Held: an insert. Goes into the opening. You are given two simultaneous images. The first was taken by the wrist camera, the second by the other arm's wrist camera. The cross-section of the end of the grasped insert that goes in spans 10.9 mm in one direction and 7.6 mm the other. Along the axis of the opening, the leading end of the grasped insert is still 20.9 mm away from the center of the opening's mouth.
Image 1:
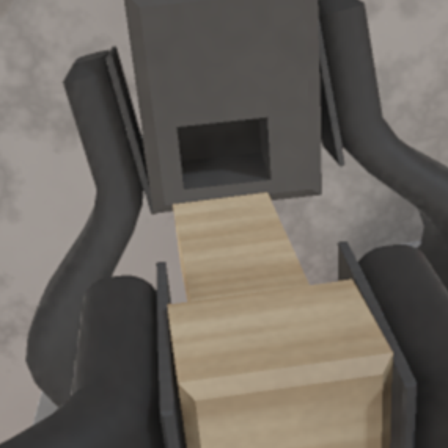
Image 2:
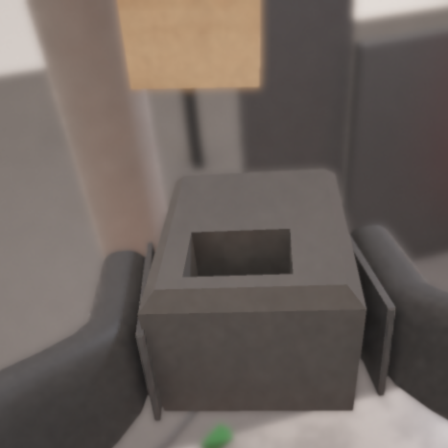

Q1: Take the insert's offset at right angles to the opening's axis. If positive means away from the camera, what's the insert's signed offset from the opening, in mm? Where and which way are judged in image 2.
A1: -1.3 mm
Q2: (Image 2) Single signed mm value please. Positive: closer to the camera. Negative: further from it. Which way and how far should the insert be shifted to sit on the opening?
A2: -1.3
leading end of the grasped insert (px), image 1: [223, 229]
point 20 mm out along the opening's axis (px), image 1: [239, 211]
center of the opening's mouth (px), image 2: [238, 251]
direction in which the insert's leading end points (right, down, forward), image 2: [0.04, 0.77, 0.64]
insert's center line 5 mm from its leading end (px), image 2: [194, 12]
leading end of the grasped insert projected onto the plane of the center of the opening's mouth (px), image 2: [220, 260]
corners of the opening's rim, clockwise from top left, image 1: [176, 126], [267, 116], [271, 180], [183, 189]
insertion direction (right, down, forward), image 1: [-0.08, -0.52, 0.85]
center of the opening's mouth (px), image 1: [224, 154]
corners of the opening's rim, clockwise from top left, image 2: [191, 232], [290, 228], [293, 274], [182, 277]
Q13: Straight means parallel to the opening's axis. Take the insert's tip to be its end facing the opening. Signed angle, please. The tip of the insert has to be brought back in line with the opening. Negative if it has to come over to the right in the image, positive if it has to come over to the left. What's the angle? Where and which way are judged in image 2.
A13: -2°
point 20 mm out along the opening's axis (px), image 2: [223, 77]
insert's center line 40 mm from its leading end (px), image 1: [288, 443]
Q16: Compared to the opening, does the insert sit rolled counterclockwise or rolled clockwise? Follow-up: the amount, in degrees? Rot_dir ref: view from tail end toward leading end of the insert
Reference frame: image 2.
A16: 0 degrees
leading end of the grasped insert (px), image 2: [199, 74]
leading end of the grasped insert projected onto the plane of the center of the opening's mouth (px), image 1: [210, 166]
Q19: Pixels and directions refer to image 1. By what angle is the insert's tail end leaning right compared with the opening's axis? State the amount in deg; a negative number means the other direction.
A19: 2
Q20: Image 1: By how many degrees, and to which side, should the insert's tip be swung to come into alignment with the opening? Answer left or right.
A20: 2 degrees, right
